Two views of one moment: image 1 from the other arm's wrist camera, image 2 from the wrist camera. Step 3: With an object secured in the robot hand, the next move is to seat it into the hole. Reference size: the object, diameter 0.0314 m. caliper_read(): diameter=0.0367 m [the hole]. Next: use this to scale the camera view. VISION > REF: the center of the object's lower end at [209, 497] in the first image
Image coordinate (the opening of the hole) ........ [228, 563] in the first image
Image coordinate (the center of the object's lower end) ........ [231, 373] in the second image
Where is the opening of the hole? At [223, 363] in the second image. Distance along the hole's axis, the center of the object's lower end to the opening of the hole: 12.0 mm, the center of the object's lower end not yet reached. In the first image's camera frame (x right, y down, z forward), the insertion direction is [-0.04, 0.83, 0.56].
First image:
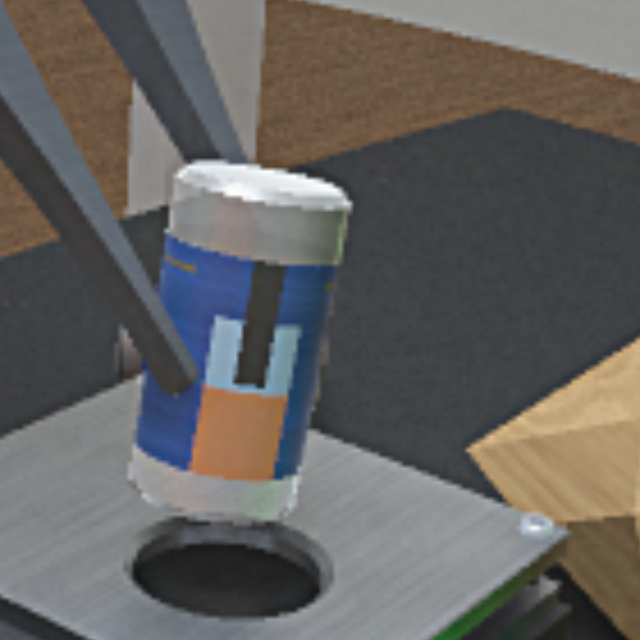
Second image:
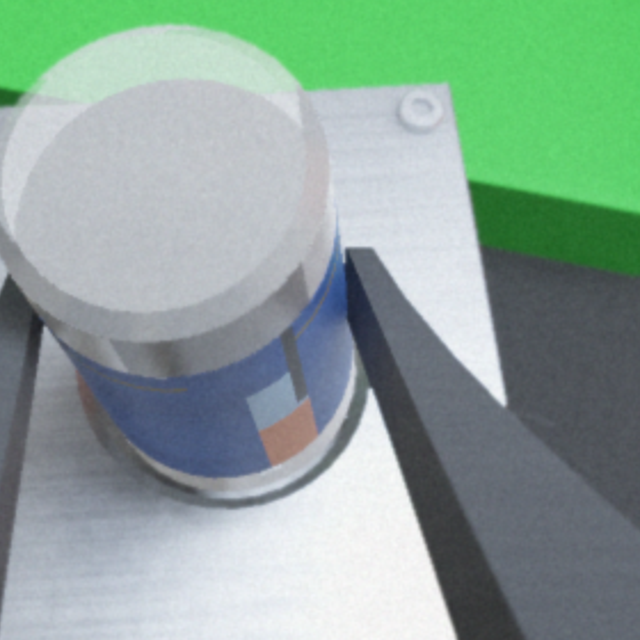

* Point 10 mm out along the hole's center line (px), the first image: [232, 517]
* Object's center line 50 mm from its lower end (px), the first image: [254, 238]
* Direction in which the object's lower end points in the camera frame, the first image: [-0.14, 0.89, 0.43]
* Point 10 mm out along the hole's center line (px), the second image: [227, 338]
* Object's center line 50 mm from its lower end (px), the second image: [170, 217]
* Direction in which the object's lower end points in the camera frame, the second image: [0.18, 0.39, 0.91]
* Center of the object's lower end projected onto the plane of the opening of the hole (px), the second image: [226, 402]
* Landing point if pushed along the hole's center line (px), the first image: [205, 553]
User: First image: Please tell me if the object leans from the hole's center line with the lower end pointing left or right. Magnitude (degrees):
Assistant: Left, 5 degrees
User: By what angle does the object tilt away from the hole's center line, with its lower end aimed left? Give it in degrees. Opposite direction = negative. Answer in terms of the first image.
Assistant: 5
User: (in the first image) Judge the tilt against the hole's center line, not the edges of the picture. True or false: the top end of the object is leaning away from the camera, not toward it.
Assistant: True
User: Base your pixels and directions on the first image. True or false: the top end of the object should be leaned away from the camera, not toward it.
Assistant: False
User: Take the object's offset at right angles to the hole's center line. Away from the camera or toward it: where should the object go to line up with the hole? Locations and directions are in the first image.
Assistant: Toward it
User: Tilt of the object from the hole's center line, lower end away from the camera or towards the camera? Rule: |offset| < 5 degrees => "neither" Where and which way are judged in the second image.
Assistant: neither
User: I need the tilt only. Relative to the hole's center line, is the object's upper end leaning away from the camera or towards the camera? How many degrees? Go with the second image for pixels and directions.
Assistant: Towards, 3 degrees
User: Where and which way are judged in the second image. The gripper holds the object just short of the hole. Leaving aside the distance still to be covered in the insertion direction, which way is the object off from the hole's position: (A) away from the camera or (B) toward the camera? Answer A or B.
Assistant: B
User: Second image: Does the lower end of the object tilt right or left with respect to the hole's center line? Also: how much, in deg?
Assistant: Right, 10 degrees
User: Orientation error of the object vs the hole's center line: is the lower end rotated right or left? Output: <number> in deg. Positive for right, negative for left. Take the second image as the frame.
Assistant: 10
